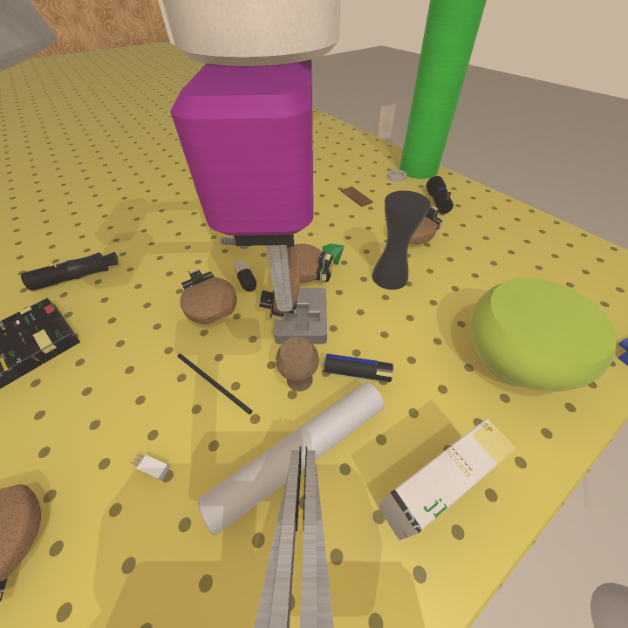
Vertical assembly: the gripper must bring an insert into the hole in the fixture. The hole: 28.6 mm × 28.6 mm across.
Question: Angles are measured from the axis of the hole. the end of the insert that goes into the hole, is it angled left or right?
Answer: left
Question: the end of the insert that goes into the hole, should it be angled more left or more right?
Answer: right
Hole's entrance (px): (302, 316)
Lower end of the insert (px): (276, 306)
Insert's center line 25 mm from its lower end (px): (285, 285)
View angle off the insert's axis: 43°
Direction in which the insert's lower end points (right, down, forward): [-0.35, 0.61, 0.71]
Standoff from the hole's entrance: 13.6 mm
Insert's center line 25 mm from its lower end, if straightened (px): (272, 284)
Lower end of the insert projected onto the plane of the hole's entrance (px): (278, 317)
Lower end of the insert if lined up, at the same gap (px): (301, 305)
